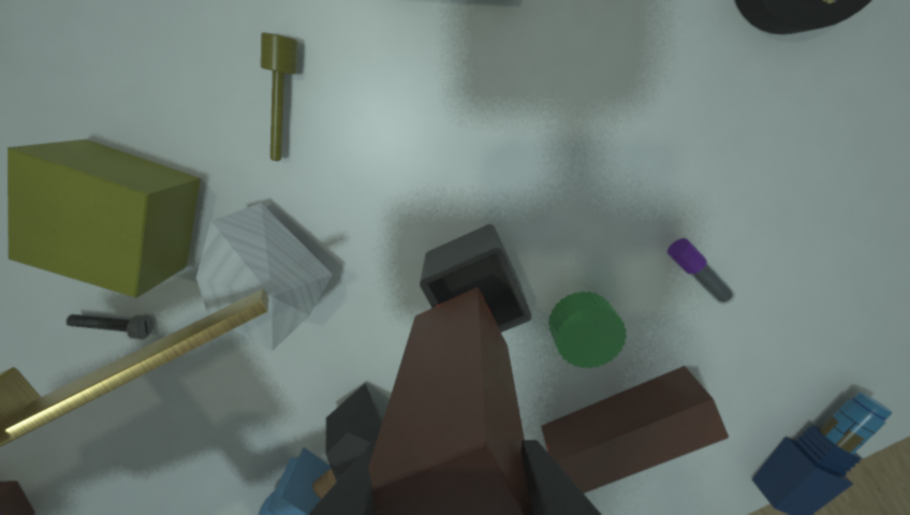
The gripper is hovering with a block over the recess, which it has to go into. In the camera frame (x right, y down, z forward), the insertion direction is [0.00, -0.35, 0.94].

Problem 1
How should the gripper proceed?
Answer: Swing the block's back end 5° away from the viewer, pivoting on its tip. Shift the block 6.5 mm to the right and 5.4 mm toward the viewer. Then push it straight in.
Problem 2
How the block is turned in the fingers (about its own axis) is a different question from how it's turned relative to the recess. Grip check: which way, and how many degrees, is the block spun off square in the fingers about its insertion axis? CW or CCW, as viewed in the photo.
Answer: CCW 27°
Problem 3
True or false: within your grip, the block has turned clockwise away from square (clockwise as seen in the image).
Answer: False
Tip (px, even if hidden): [461, 330]
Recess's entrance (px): [476, 301]
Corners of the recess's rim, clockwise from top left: [427, 285], [495, 255], [524, 316], [459, 343]
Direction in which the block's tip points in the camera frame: [0.03, -0.28, 0.96]
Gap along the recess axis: 12.2 mm
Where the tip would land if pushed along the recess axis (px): [461, 314]
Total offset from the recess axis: 8.4 mm
